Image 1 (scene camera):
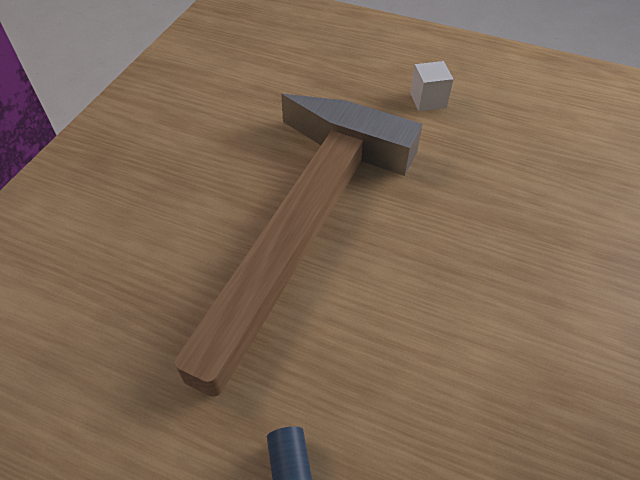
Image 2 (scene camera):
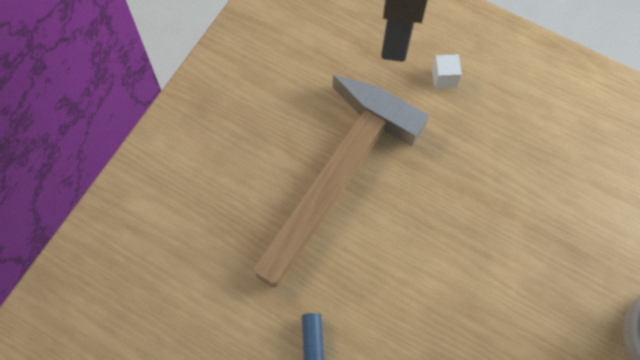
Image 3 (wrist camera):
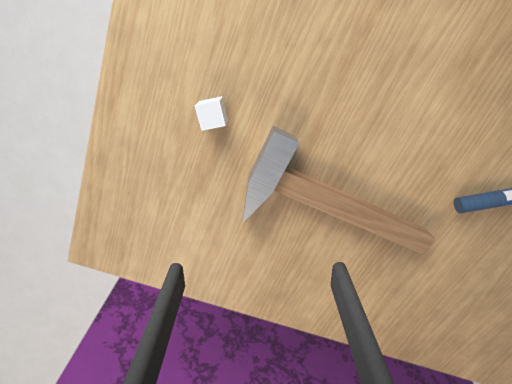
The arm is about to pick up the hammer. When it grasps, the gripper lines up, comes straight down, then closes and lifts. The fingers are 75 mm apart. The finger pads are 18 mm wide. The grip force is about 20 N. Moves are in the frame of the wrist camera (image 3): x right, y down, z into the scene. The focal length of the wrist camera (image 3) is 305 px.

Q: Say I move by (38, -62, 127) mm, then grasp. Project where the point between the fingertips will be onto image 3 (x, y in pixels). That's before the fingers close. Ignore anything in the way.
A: (297, 171)

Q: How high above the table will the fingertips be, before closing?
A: 10 mm

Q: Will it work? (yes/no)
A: no
